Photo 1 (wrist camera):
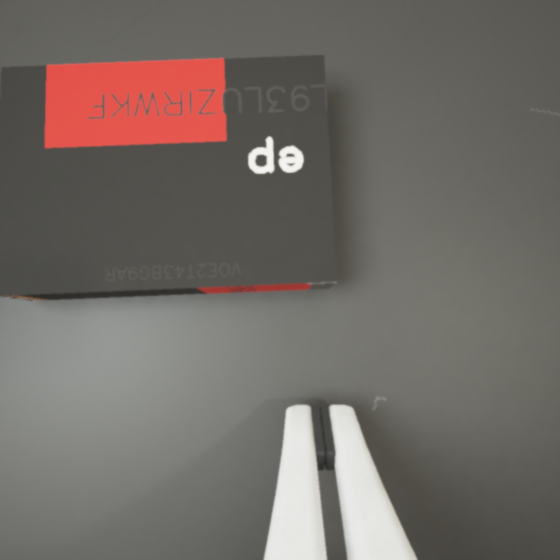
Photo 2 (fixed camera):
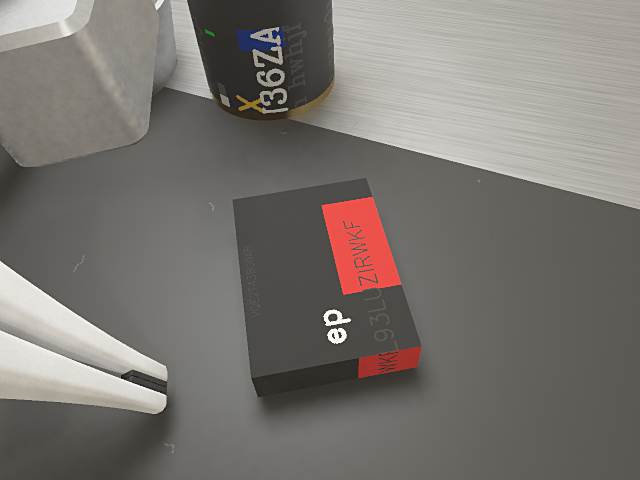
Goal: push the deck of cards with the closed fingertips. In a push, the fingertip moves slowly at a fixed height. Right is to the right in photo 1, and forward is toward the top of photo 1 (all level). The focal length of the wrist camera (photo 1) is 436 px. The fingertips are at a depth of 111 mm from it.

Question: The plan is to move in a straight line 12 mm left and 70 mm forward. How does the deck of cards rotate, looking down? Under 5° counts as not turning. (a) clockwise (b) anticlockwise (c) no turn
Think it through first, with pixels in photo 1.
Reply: The push goes from (319, 412) to (273, 149).
In photo 1, it goes mostly up.
The center of mass is at (172, 182).
The push's line passes right of the center of mass.
Pushing up, right of the center of mass, turns it counterclockwise.
Answer: b

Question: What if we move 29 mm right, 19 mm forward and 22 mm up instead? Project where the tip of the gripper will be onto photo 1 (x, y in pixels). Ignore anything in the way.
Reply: (465, 337)
